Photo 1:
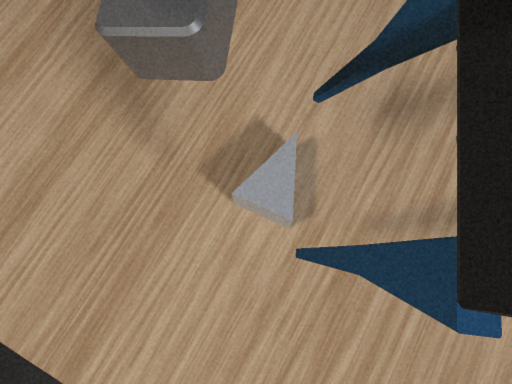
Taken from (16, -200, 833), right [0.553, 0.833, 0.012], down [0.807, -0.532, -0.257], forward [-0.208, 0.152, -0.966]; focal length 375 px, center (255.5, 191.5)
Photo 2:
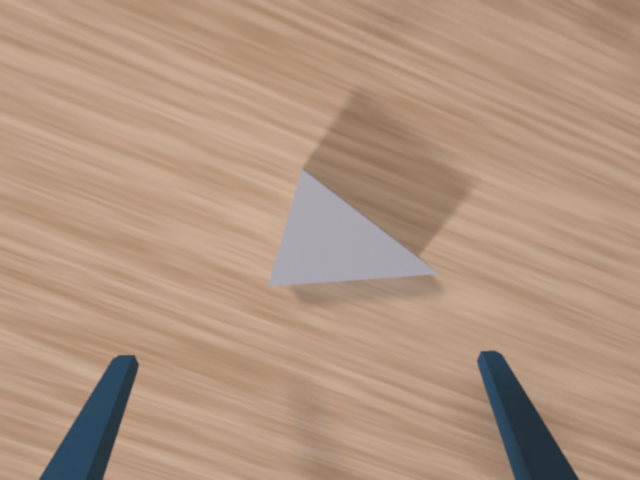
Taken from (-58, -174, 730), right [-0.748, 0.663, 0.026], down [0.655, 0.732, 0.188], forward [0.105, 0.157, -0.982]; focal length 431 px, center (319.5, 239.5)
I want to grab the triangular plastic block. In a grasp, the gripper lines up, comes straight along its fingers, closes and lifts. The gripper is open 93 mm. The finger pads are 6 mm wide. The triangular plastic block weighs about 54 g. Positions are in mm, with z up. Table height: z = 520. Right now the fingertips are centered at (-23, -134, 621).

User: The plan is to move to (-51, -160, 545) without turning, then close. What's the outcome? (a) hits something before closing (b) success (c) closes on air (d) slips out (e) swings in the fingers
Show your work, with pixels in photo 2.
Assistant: Open fingertips: (208, 192) and (424, 192)
Their height above the table: 25 mm
Way in: clear.
The fingers overlap it by 12 mm from their tips.
They meet a corner or a slope.
That's too steep for friction to hold.
Answer: d

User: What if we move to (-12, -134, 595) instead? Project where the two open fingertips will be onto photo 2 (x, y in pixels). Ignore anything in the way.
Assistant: (143, 345) and (422, 342)

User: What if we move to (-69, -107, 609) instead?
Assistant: (329, 305) and (639, 302)
